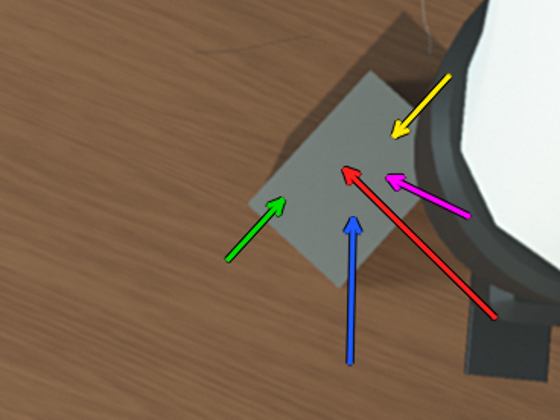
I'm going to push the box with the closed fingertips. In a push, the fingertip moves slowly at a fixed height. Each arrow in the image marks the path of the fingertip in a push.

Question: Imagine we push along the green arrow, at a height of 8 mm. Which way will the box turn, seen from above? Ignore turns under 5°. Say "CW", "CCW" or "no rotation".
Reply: CW
